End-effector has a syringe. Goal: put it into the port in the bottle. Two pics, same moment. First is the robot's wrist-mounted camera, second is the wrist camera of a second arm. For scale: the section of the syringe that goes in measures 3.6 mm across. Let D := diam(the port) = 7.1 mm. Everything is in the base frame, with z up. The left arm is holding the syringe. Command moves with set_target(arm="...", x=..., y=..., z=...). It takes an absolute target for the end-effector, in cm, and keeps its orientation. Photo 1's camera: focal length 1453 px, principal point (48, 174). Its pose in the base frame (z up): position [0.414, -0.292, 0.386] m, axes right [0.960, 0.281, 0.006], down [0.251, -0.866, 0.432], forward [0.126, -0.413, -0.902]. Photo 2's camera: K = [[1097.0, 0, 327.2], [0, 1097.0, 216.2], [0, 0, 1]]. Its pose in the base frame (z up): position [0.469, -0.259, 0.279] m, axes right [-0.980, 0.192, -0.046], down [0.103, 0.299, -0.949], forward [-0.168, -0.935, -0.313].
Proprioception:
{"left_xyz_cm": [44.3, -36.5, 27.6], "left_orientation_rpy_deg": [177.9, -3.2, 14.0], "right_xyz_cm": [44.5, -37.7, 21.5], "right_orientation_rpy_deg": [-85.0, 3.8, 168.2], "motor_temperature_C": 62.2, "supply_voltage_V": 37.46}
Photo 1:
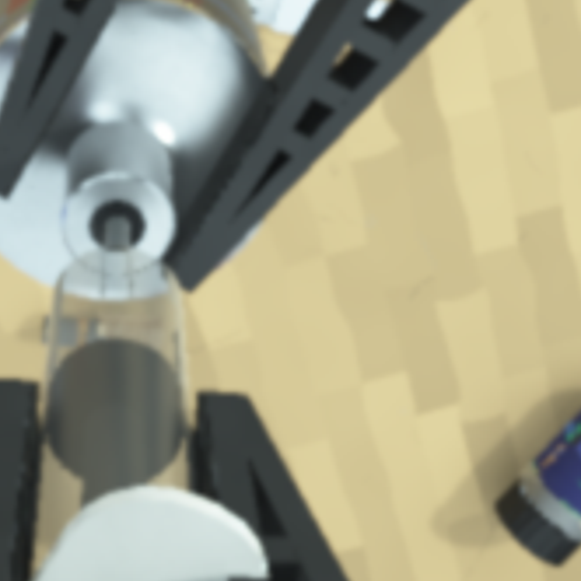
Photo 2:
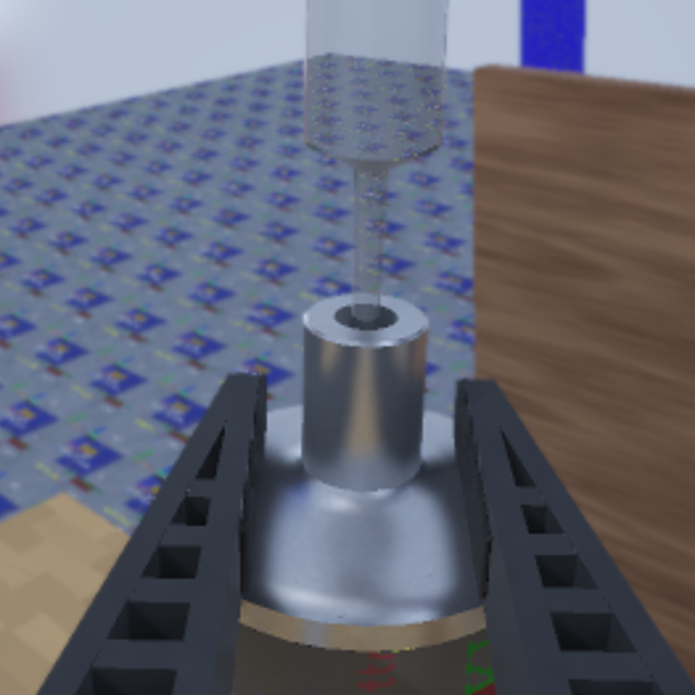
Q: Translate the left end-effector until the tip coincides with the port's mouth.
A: set_target(arm="left", x=44.3, y=-36.5, z=27.6)
